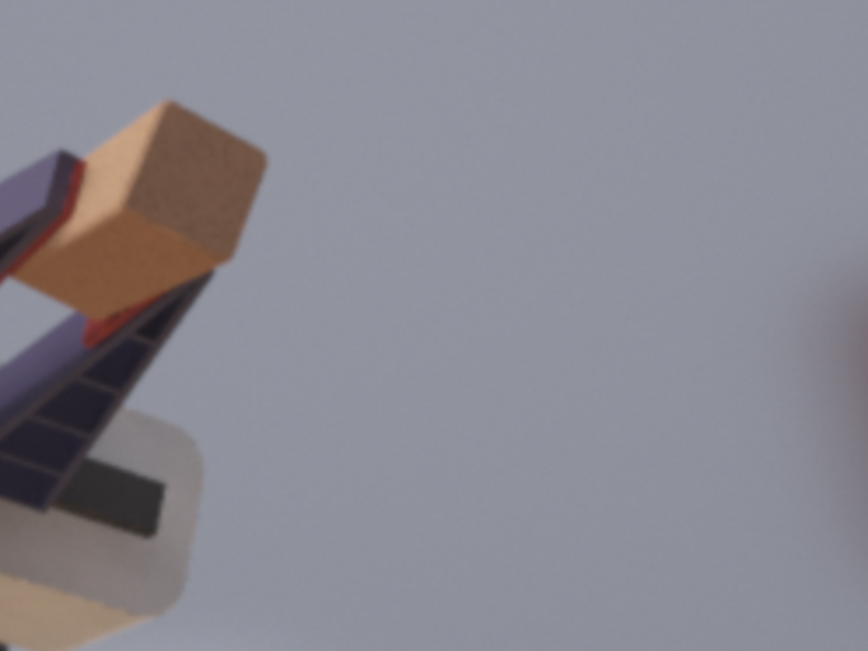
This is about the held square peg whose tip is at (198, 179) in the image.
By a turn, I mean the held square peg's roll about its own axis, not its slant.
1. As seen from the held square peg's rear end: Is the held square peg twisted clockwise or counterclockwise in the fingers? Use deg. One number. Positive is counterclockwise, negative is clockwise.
+6
